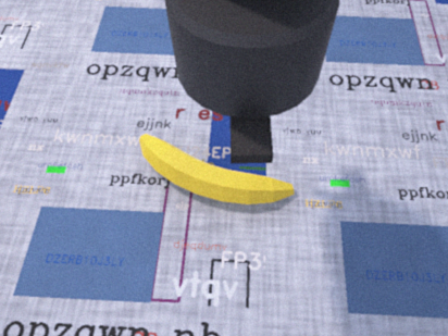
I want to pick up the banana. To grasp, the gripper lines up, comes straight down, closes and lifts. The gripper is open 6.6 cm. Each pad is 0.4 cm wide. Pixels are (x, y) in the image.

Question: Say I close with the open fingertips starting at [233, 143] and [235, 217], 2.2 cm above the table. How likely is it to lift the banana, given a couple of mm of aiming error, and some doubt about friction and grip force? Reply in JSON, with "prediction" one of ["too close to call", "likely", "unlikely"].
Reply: {"prediction": "too close to call"}
